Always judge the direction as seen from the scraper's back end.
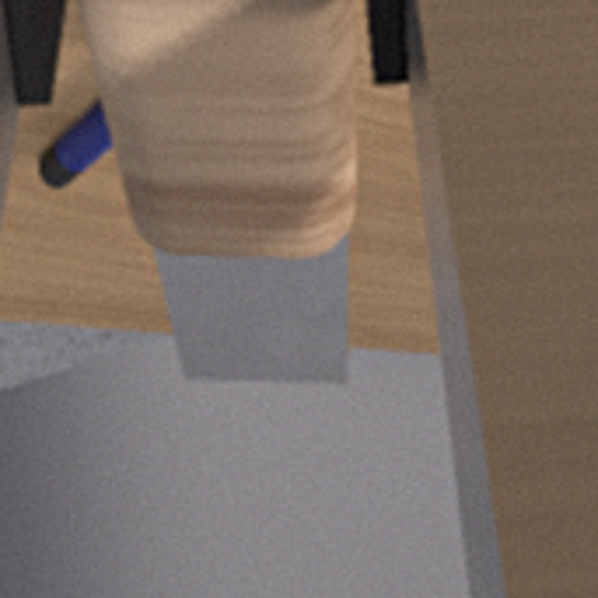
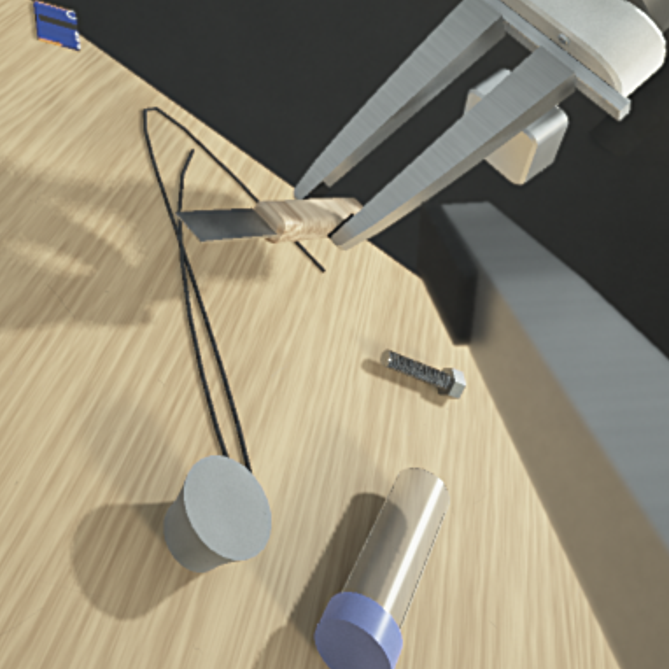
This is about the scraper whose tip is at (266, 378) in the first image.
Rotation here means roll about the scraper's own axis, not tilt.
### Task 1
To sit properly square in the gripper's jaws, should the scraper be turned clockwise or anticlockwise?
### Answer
Anticlockwise
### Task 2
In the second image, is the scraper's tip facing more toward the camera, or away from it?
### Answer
Toward
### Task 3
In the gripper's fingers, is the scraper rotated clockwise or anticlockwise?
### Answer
Clockwise
